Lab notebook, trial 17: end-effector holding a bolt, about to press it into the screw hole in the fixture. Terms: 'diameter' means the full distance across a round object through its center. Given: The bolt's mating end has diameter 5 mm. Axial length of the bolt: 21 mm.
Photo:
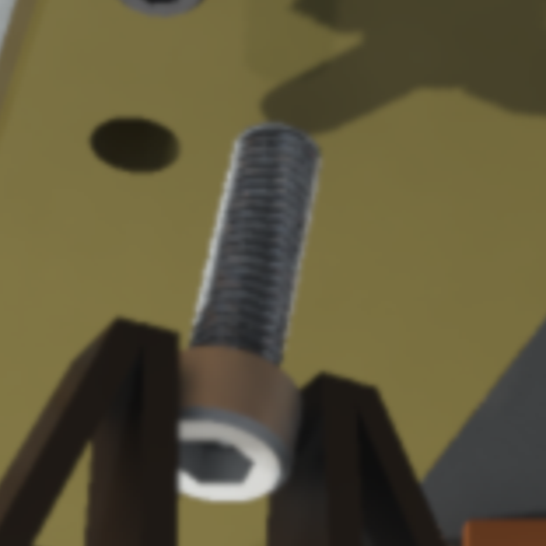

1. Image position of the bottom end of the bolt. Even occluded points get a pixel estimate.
(279, 150)
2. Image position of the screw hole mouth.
(135, 145)
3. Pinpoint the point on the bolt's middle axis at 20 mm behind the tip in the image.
(216, 441)
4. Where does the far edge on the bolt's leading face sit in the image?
(274, 178)
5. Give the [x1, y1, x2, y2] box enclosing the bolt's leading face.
[236, 120, 321, 179]
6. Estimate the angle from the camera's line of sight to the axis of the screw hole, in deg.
52°
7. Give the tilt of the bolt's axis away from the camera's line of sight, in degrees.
48°
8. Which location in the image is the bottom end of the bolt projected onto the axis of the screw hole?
(130, 179)
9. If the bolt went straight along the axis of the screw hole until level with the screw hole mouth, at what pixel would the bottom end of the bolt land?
(282, 115)
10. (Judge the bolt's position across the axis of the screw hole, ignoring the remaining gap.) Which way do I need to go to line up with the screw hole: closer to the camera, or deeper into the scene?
Deeper into the scene.
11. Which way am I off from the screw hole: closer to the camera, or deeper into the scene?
Closer to the camera.
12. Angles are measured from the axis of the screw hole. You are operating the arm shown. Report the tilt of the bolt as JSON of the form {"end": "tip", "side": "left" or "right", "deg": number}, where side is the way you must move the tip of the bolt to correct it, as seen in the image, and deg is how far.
{"end": "tip", "side": "left", "deg": 6}
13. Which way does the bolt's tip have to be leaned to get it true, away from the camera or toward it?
Toward
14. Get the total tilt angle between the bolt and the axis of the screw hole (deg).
7°
